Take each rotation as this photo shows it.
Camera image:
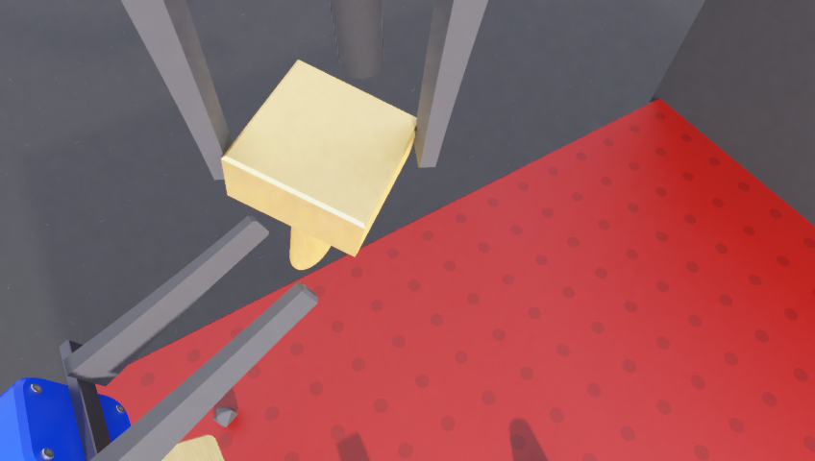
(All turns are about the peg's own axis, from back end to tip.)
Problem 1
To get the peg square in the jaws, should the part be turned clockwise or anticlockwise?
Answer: anticlockwise
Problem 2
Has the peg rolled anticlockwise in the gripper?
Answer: no
